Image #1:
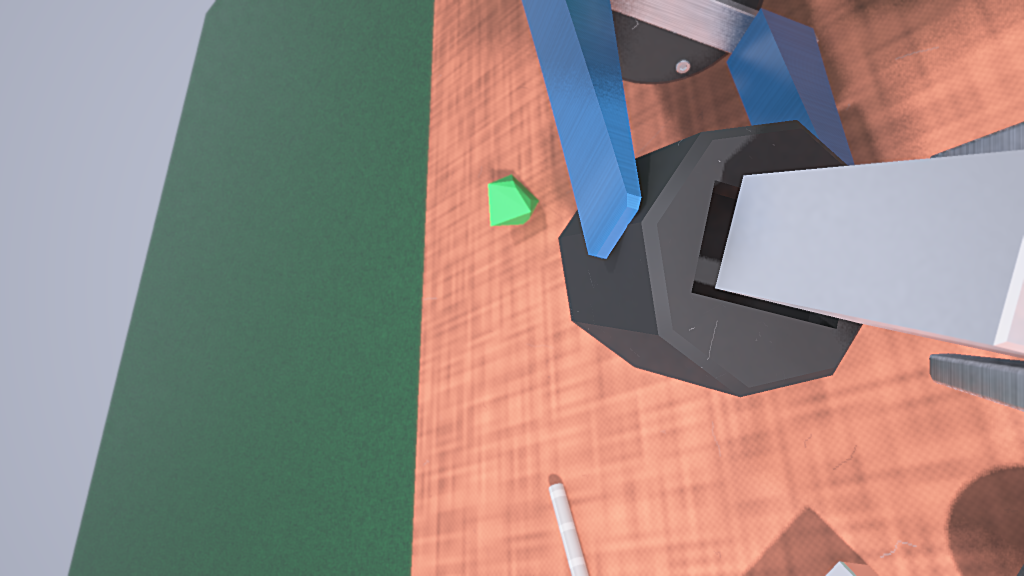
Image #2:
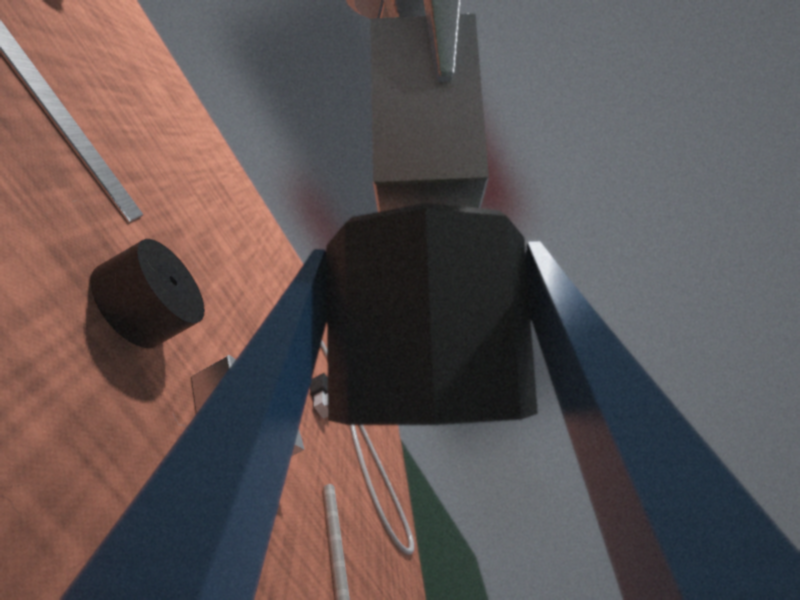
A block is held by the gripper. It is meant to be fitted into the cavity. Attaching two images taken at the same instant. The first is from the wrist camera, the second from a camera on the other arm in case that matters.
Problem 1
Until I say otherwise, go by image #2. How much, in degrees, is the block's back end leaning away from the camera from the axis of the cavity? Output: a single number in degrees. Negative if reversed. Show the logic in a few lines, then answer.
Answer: Tip at [430, 198]
50 mm back along its center line: [422, 50]
If it were straight, that would be at [422, 39]
The difference has a component of 10.4 px further from the camera
At about 2.11 px/mm, that's 10.4 / 2.11 = 4.9 mm
Its back end leans asin(4.9 / 50) = 6° that way, so its tip points nearer to the camera
=> 6
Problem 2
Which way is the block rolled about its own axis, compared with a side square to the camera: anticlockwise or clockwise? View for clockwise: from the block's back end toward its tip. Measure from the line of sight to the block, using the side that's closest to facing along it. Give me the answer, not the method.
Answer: anticlockwise
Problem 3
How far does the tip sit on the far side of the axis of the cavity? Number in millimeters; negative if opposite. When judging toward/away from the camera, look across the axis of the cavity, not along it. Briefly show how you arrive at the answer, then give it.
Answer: Image #2: tip at [430, 198], cavity at [422, 234]
Image #1: tip at [802, 252], cavity at [777, 256]
Let g be the gap along the axis, d the offset away from image #2's camera, and s the offset to the right in image #2
s ≈ 2.5 mm
In image #2 it looks 10.2 mm out along the axis: 0.96 g - 0.28 d = 10.2
In image #1 it looks -0.5 mm across the axis (down is positive): 0.95 d - 0.3 s = -0.5
Solving: g = 10.7 mm, d = 0.3 mm
=> 0.3
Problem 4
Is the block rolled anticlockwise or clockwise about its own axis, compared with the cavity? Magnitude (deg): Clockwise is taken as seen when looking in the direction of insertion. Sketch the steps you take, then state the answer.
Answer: Across its tip, its midline runs from [378, 200] to [482, 196]
Matched to the cavity, that would run from [378, 200] to [482, 195]
So it's rolled about 1° anticlockwise
=> 1 degree anticlockwise
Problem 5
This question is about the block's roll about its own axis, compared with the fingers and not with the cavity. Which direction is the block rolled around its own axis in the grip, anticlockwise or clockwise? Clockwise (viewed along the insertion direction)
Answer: clockwise
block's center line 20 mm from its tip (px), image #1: [887, 259]
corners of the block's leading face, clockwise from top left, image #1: [743, 180], [884, 221], [858, 319], [717, 284]
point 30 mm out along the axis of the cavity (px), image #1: [901, 249]
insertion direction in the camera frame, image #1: [-0.26, -0.01, 0.97]
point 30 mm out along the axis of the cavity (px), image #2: [418, 135]
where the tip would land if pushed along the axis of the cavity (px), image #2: [431, 234]
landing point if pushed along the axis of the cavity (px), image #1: [766, 254]
